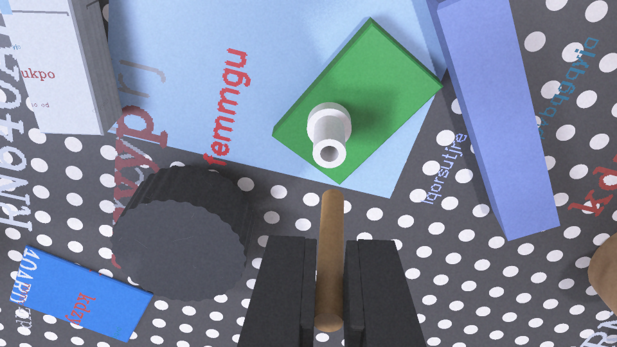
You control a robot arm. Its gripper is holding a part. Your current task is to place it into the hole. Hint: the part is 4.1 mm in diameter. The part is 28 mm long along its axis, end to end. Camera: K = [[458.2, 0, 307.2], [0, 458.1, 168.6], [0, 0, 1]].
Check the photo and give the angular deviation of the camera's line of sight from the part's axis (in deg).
38

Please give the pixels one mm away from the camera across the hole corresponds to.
3.4

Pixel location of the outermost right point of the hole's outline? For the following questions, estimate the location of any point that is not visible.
(338, 153)

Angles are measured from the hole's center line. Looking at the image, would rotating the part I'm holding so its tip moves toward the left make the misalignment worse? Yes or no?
No

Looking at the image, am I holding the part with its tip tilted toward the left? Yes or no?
No

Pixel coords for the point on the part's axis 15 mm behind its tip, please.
(330, 255)

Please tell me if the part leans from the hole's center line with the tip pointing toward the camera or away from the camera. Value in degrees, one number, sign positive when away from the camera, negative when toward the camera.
-2

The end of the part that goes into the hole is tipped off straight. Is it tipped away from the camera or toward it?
toward

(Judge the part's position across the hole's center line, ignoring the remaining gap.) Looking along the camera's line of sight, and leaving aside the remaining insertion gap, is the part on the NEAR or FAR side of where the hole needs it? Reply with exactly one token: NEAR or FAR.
NEAR

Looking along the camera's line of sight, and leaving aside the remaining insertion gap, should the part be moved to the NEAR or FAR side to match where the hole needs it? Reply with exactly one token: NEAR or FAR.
FAR

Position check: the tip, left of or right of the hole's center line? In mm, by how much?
0.7 mm right

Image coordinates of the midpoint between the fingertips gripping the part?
(329, 262)

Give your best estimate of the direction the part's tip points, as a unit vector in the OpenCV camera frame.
[0.07, -0.56, 0.83]

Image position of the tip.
(333, 197)

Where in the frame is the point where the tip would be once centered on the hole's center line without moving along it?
(329, 233)

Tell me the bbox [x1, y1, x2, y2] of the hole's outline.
[320, 145, 338, 161]

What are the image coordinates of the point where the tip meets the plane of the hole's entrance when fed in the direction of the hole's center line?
(331, 123)

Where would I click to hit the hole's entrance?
(329, 153)

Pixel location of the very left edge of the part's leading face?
(322, 197)
